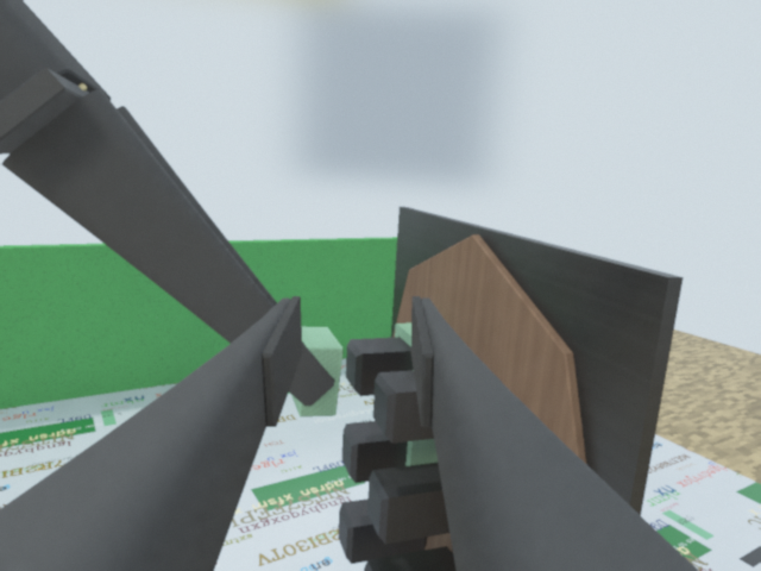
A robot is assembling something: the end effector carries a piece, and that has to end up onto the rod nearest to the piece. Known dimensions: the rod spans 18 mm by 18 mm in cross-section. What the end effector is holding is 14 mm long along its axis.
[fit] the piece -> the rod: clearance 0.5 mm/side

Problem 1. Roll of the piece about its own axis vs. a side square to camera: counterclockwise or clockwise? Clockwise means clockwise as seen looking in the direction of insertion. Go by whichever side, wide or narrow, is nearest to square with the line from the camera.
Clockwise

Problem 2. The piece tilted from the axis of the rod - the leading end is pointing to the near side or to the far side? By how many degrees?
Far side, 1°
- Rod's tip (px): [350, 367]
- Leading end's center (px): [331, 369]
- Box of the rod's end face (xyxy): [345, 345, 356, 390]
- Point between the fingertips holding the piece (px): [313, 378]
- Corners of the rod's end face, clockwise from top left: [346, 345], [356, 356], [354, 390], [345, 377]
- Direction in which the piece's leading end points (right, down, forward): [0.94, 0.05, 0.32]
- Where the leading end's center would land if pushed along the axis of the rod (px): [351, 368]
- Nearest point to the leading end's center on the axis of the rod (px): [331, 368]
